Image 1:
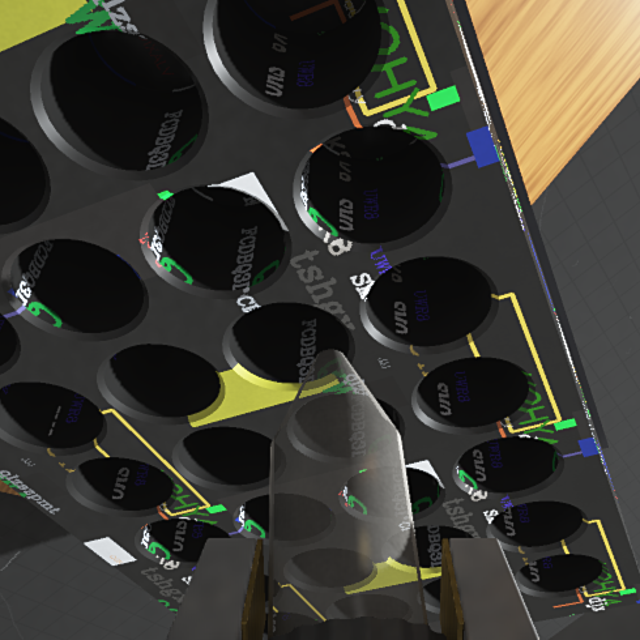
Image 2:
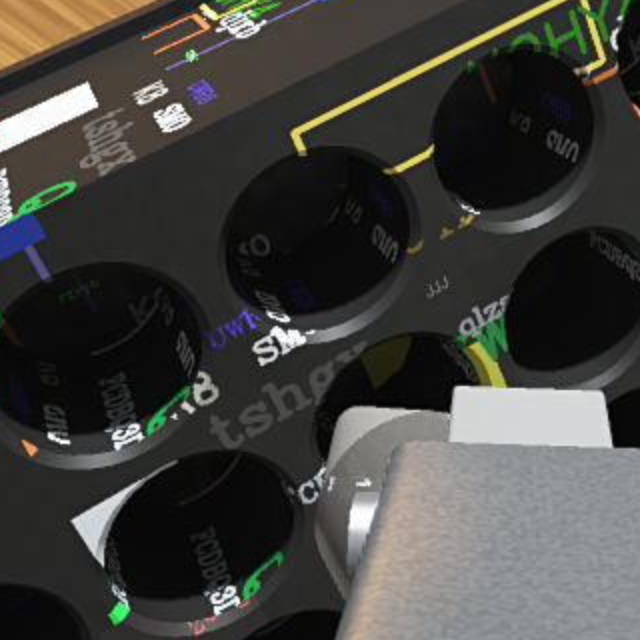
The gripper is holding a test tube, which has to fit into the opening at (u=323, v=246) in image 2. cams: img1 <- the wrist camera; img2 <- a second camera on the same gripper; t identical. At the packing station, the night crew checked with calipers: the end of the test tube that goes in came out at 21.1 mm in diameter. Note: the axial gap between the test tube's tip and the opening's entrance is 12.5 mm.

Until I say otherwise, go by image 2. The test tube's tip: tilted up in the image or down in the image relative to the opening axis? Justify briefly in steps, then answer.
Tip at (355, 426)
10 mm back along its center line: (382, 465)
If it were straight, that would be at (382, 469)
The difference has a component of 4.7 px up in the image
At about 7.64 px/mm, that's 4.7 / 7.64 = 0.6 mm
Its back end leans asin(0.6 / 10) = 3° that way, so its tip points down in the image
Answer: down
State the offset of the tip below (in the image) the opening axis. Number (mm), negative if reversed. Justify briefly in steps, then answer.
Tip at (355, 426), opening at (323, 246)
Gap along the axis ≈ 12.5 mm
Pushed straight in, it lands at (326, 380)
Its miss has a component of 133.3 px down in the image
Scale that way ≈ 7.02 px/mm
Offset = 133.3 / 7.02 = 19.0 mm
Answer: 19.0
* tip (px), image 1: (330, 359)
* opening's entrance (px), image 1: (429, 308)
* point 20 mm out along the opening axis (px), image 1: (439, 390)
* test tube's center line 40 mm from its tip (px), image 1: (344, 577)
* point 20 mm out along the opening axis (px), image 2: (374, 309)
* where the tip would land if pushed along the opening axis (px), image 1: (330, 310)
